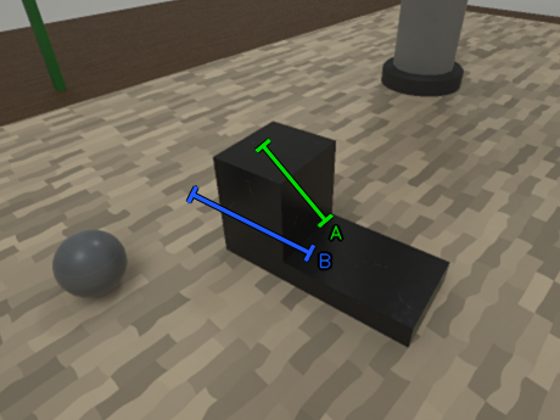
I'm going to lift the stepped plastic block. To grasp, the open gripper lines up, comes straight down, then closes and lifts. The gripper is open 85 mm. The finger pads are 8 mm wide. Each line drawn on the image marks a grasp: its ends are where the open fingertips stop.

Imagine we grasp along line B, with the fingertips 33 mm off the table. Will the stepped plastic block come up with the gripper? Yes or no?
Yes
